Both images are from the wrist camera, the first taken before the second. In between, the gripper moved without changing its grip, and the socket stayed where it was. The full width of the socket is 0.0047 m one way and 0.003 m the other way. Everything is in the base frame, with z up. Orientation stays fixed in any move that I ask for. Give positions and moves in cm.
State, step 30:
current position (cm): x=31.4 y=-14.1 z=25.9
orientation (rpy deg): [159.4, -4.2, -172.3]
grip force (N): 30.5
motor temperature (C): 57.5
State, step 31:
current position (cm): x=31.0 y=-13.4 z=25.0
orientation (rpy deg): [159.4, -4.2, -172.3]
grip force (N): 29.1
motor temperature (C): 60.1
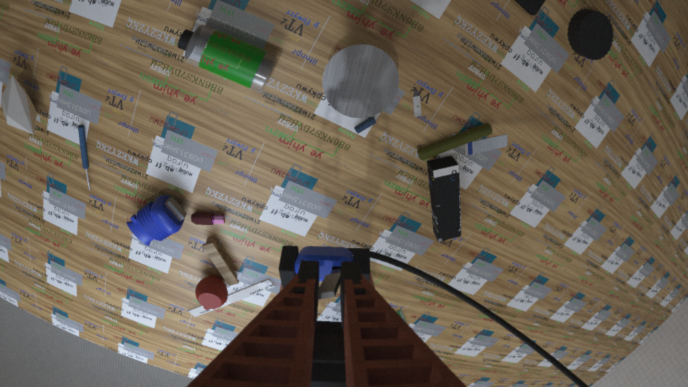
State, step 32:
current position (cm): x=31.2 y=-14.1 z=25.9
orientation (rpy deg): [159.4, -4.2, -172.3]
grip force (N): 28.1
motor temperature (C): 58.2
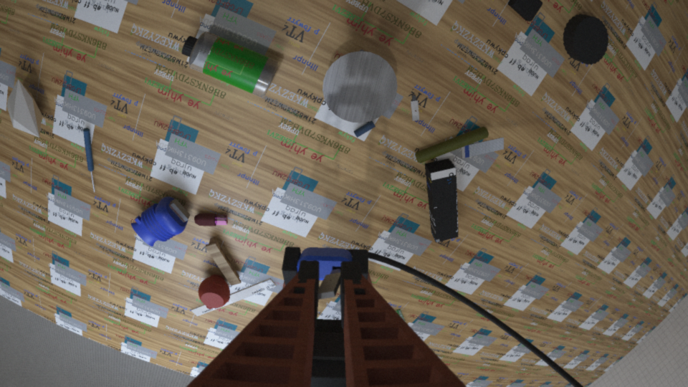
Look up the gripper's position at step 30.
x=31.4 y=-14.1 z=25.9
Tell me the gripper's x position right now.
31.2 cm
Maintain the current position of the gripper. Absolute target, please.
x=31.2 y=-14.1 z=25.9
